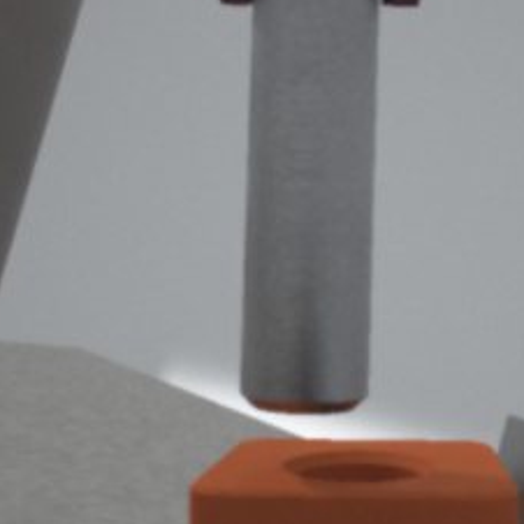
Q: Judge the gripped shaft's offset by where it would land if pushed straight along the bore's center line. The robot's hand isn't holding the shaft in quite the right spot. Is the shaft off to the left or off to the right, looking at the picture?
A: It's off to the left.
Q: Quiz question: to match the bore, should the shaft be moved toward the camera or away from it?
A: Away from it
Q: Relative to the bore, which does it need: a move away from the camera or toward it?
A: away
